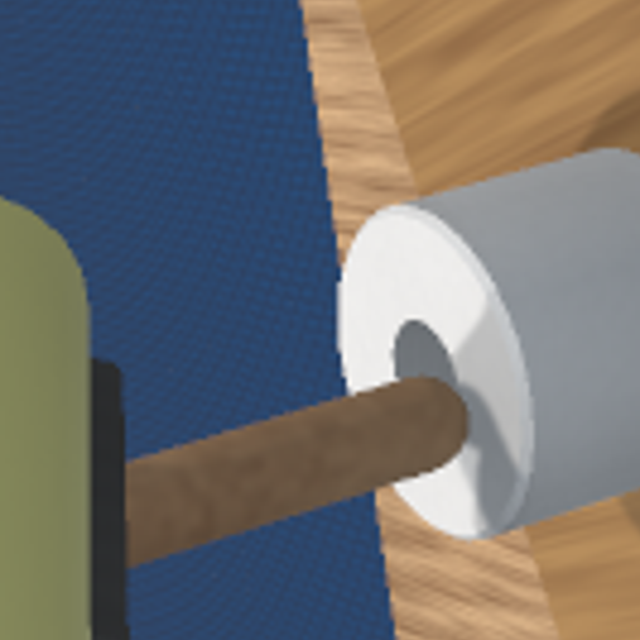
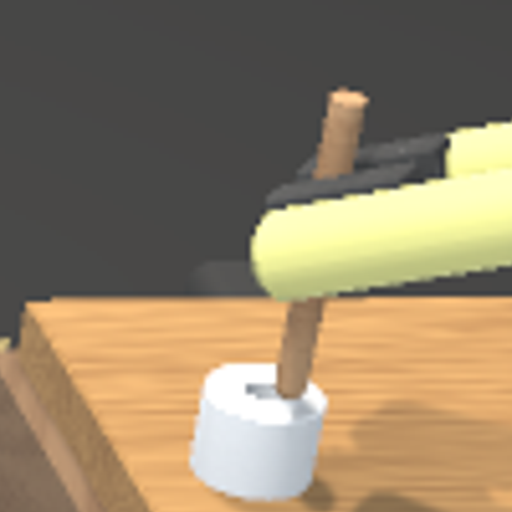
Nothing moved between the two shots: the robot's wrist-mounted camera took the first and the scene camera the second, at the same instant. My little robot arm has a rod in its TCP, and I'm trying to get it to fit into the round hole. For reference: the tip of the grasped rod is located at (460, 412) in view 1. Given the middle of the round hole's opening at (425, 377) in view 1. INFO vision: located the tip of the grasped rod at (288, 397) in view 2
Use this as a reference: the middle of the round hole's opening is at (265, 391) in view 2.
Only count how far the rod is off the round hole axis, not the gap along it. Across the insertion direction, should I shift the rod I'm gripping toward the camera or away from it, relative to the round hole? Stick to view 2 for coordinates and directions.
I should shift it away from the camera.
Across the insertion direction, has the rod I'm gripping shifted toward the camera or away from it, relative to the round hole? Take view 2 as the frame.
It has shifted toward the camera.
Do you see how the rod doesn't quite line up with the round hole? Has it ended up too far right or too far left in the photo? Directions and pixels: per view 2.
It's ended up too far right.
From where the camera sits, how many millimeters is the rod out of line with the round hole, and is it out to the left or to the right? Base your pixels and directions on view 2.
3.1 mm, to the right
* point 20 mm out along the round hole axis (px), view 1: (55, 489)
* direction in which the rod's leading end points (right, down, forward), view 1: [0.89, -0.29, 0.36]
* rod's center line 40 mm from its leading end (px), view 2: (341, 131)
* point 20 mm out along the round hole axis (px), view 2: (291, 260)
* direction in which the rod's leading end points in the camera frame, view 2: [-0.07, 0.86, 0.50]
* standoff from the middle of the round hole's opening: 0.1 mm
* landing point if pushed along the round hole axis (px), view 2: (287, 398)
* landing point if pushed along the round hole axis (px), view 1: (463, 411)
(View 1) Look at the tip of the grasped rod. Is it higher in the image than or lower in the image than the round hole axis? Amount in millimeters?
lower, 2.1 mm
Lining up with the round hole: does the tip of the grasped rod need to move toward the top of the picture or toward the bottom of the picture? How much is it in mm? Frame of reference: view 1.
up, 2.1 mm
